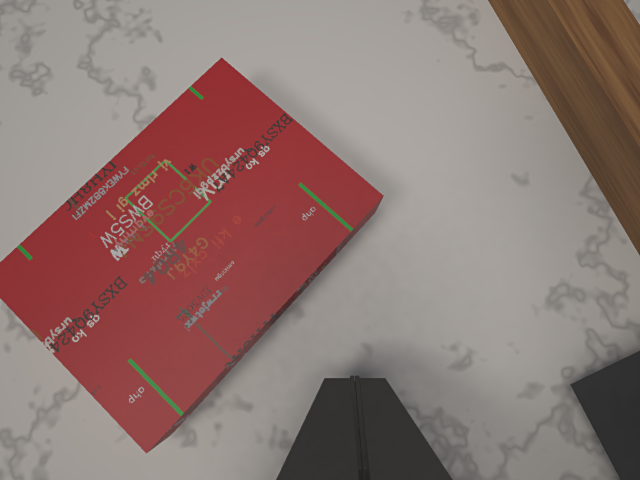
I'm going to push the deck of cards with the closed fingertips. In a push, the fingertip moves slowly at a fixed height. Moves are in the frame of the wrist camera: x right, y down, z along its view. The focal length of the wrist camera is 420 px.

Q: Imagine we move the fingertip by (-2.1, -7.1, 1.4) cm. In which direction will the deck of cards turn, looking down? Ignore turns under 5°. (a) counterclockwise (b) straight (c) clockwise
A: a
